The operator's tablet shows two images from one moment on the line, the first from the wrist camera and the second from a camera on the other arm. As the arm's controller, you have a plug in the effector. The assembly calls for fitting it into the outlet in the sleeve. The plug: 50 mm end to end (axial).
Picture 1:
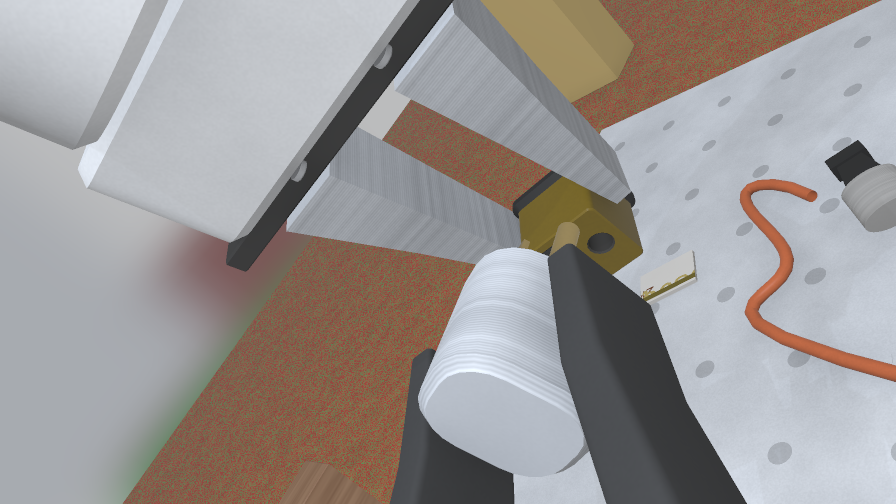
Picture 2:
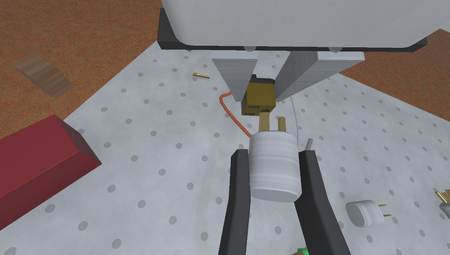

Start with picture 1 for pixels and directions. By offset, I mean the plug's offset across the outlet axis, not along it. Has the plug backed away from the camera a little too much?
No
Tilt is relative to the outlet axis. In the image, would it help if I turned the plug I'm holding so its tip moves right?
No
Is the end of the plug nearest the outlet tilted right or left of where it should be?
right
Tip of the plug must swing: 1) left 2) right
1
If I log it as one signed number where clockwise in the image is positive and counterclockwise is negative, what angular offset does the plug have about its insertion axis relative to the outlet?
-20.4°
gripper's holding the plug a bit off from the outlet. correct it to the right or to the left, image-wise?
to the right
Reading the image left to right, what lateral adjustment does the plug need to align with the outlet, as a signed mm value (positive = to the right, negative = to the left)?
+5 mm
